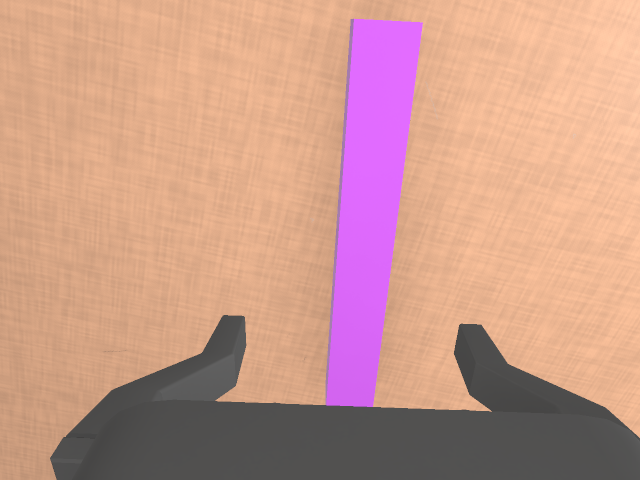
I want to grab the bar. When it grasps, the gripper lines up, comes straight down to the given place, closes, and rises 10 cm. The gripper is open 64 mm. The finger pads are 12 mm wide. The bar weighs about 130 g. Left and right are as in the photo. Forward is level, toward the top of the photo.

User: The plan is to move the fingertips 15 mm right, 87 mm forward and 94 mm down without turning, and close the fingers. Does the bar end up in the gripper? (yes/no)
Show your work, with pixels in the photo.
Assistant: Open fingertips: (305, 15) and (463, 21)
Their height above the table: 9 mm
Way in: clear.
The fingers overlap it by 20 mm from their tips.
Width at the pads: 24 mm
Once gripped, the pads press on it head-on.
Weight: about 130 g
Center of mass: (362, 246), 99 mm horizontally from the middle of where it's gripped
The pads can hold that.
Answer: yes

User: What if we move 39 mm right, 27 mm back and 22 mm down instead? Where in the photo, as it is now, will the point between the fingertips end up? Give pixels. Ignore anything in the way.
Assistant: (451, 360)

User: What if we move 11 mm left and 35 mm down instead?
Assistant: (317, 277)
